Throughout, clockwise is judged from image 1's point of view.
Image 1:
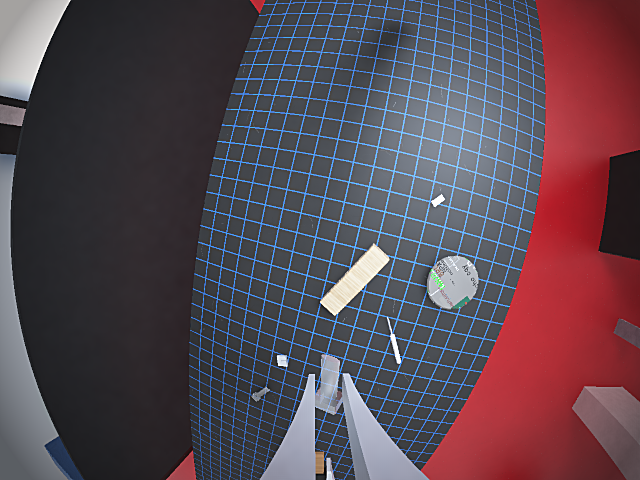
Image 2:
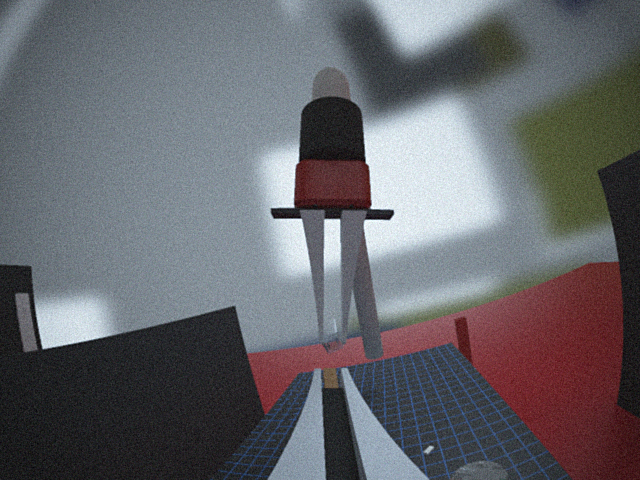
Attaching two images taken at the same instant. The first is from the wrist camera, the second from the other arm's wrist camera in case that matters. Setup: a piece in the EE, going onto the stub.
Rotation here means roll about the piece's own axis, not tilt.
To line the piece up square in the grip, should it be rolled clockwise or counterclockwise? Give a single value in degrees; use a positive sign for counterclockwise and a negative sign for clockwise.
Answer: 28
